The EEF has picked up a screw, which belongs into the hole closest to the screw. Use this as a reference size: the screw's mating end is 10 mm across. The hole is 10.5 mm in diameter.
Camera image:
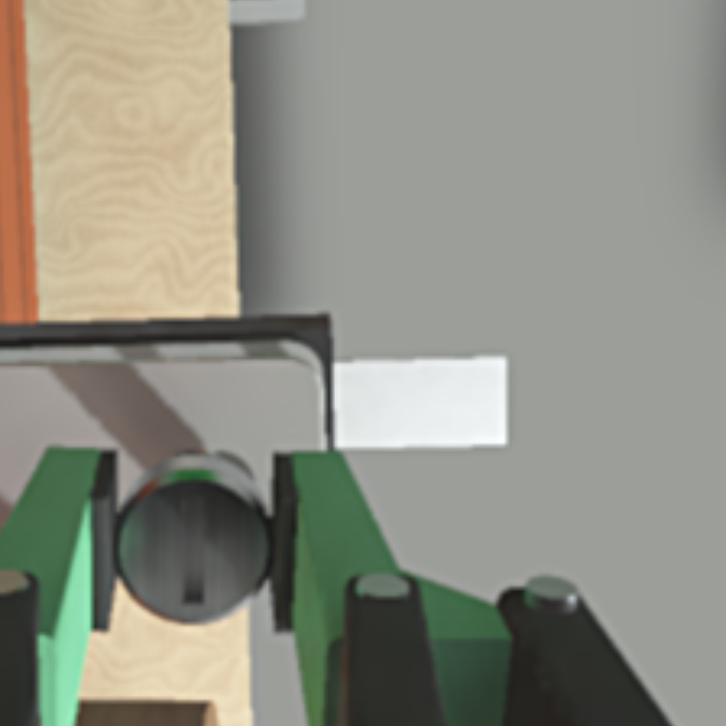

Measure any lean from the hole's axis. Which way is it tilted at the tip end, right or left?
left
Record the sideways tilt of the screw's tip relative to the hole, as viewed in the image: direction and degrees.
Left, 6°
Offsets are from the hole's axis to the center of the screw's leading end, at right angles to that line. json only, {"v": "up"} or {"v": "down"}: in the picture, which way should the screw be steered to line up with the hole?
{"v": "down"}
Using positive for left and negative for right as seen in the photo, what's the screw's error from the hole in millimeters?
+3 mm
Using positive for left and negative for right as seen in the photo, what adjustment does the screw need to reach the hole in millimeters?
-3 mm
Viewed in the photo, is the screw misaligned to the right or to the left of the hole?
Left
